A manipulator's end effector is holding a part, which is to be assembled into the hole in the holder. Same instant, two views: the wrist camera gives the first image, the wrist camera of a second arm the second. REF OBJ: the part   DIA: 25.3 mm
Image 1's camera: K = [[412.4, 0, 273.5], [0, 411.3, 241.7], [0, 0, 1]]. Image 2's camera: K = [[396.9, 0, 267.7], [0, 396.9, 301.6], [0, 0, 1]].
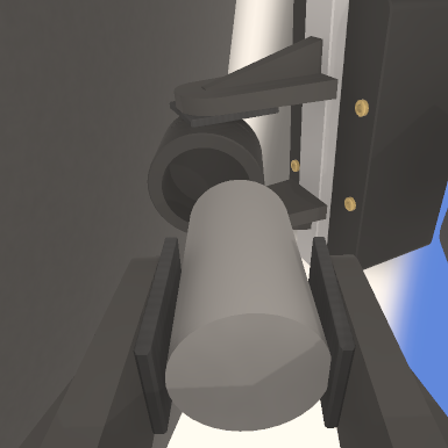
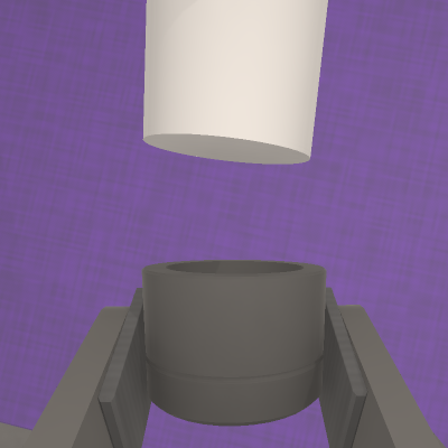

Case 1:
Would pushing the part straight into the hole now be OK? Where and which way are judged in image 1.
Not yet. Tilt the part's tail end 5.0° away from the camera, pivoting on its leading end. Shift the part 10 mm left. Then guide it straight in.
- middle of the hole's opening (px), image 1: [206, 189]
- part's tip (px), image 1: [239, 226]
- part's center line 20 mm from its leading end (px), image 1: [242, 270]
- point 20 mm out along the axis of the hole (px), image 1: [200, 227]
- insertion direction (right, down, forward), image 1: [-0.06, -0.57, 0.82]
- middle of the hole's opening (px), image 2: [235, 266]
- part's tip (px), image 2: [228, 151]
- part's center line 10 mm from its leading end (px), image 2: [233, 80]
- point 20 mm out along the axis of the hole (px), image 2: [235, 153]
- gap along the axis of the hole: 19 mm
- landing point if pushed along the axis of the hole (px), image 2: [229, 271]
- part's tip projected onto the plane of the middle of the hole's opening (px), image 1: [240, 191]
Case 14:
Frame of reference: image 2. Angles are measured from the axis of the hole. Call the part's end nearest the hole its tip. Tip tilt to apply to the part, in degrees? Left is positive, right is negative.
-4.7°
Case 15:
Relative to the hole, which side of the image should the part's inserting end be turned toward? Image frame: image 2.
Right
